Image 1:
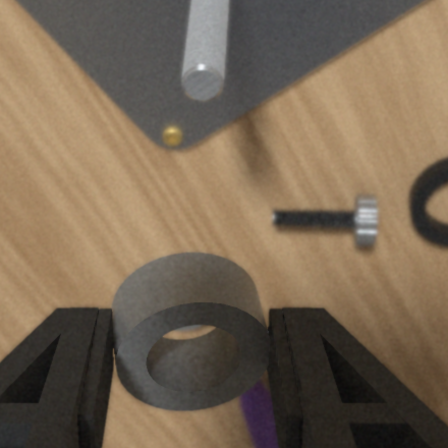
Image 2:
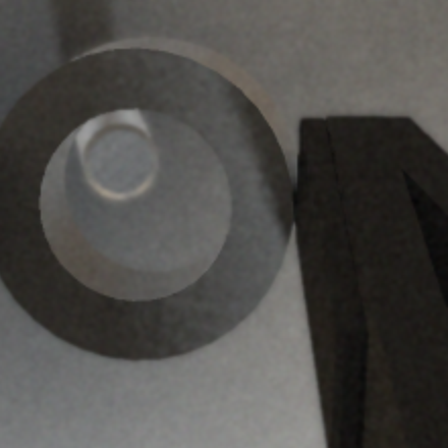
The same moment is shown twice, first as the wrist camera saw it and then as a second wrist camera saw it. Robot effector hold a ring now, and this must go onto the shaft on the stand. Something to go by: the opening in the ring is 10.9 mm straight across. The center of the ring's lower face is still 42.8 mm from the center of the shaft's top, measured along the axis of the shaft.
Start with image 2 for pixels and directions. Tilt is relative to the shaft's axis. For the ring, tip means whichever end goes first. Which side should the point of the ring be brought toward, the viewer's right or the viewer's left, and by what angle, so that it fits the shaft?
The viewer's left, 10°

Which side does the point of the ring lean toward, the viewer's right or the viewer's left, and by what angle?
The viewer's right, 10°

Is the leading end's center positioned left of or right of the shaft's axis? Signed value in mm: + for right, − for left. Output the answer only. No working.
-0.1

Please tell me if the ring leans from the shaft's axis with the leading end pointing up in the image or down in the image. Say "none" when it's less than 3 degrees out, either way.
none

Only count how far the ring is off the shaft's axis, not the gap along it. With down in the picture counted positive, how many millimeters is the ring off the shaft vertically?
-4.5 mm
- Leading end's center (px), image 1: (185, 307)
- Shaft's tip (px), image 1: (202, 85)
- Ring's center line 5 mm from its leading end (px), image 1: (190, 336)
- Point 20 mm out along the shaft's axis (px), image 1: (195, 164)
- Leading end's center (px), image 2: (153, 182)
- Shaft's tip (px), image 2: (120, 162)
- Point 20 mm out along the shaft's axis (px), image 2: (133, 198)
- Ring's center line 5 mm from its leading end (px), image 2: (143, 195)
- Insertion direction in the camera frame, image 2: [-0.06, -0.06, 1.00]
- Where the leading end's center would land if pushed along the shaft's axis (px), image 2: (120, 108)
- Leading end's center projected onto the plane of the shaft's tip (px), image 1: (202, 110)
